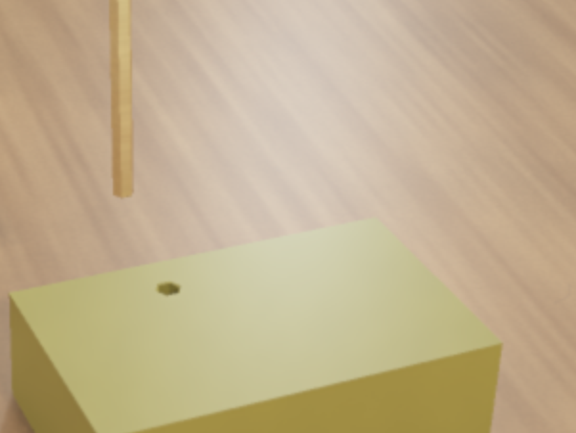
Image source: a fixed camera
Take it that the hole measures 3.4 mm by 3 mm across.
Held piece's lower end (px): x=123, y=194
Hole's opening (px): x=168, y=288
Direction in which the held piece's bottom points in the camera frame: [0.00, 0.90, 0.44]
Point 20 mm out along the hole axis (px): x=171, y=164
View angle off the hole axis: 57 degrees
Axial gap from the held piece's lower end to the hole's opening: 17.0 mm
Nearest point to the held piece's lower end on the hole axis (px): x=170, y=183
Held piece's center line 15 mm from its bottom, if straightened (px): x=123, y=94
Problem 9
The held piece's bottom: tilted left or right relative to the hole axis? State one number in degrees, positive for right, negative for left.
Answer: 1
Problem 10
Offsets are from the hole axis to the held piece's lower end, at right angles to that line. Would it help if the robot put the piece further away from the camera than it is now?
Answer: Yes
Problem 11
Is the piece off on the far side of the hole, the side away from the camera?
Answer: No
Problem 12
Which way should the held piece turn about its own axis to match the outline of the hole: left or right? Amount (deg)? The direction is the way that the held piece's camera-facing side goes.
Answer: Can't tell exactly from this view: probably between 30 degrees left and 9 degrees right. I'd look again from closer, or from another side.
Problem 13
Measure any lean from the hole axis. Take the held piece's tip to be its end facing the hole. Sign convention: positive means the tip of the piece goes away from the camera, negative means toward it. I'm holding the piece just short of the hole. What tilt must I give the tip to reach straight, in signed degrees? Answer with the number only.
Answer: 4
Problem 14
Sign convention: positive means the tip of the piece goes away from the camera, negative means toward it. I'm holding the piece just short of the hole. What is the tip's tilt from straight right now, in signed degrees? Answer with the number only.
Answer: -4
